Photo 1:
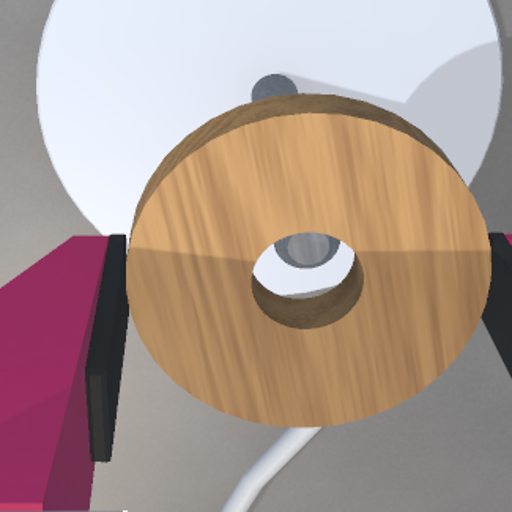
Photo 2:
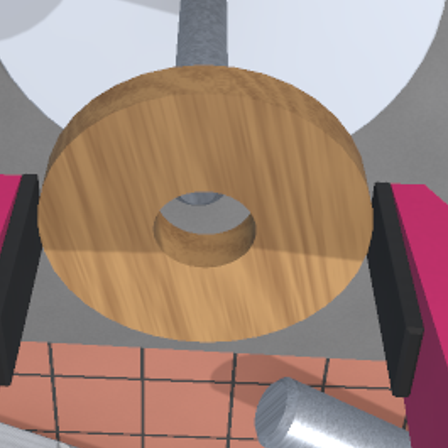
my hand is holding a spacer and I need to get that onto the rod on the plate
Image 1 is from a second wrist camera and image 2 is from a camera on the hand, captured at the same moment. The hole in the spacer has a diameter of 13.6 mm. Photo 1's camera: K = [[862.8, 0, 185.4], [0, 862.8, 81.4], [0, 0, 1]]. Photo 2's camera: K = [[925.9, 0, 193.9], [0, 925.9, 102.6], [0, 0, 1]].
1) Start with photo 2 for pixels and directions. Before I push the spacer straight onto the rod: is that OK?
Yes. It's lined up and straight, so push it straight on.
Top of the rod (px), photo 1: (308, 246)
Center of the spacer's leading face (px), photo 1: (301, 253)
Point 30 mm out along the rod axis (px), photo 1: (345, 410)
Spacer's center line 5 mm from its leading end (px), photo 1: (305, 274)
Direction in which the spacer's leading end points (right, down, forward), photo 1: [0.01, -0.34, 0.94]
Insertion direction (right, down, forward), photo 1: [0.01, -0.35, 0.94]
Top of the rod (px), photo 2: (197, 189)
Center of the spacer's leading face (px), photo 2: (205, 198)
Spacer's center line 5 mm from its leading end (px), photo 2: (204, 222)
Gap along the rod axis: 1.6 mm
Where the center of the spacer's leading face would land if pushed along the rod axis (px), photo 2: (205, 190)
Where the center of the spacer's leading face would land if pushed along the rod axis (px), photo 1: (300, 246)

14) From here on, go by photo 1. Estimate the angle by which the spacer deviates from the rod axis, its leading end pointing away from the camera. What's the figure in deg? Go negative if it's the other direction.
+1

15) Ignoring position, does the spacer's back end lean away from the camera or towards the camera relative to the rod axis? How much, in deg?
1° towards
